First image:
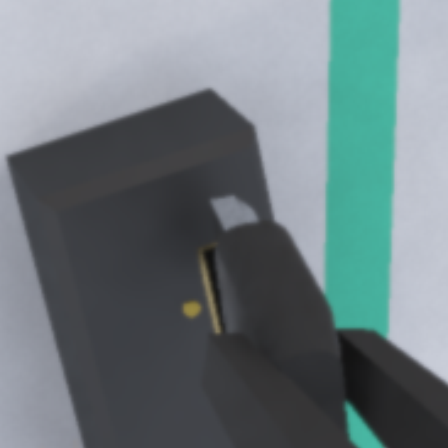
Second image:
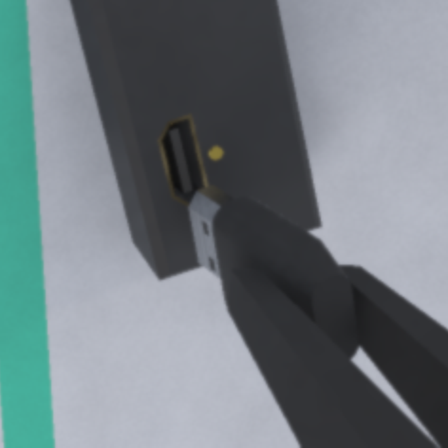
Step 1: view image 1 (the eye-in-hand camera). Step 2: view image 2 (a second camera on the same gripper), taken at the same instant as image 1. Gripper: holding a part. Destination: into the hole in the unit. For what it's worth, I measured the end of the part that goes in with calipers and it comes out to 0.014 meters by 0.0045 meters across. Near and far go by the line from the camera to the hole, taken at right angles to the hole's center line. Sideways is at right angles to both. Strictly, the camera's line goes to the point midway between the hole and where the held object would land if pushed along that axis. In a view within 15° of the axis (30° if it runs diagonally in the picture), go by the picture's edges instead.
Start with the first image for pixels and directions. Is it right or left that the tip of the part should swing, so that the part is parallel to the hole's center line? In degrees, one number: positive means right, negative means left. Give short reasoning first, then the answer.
Tip at [236, 246]
20 mm back along its center line: [286, 348]
If it were straight, that would be at [320, 335]
The difference has a component of 33.9 px left
At about 9.61 px/mm, that's 33.9 / 9.61 = 3.5 mm
Its rear end leans asin(3.5 / 20) = 10° that way, so its tip points right
Answer: -10

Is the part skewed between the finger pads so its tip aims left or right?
right

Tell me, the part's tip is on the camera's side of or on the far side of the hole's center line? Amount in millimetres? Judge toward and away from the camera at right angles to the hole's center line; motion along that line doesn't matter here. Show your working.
The first image: tip at [236, 246], hole at [231, 294]
The second image: tip at [205, 229], hole at [183, 163]
Let g be the gap along the axis, d the offset away from the first image's camera, and s the offset to the right in the first image
s ≈ 4.2 mm
In the first image it looks -3.7 mm out along the axis: 0.62 g + 0.79 d - 0.01 s = -3.7
In the second image it looks 9.6 mm out along the axis: 0.56 g - 0.83 d + 0.01 s = 9.6
Solving: g = 4.7 mm, d = -8.3 mm
Answer: 8.3 mm to the camera's side

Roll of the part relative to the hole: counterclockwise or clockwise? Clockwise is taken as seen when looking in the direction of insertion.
clockwise
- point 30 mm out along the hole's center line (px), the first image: [358, 437]
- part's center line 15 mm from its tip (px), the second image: [266, 272]
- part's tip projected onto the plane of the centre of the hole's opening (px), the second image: [193, 214]
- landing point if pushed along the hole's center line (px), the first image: [219, 228]

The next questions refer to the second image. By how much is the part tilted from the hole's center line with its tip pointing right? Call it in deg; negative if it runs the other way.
-10

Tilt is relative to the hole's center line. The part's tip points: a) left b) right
a
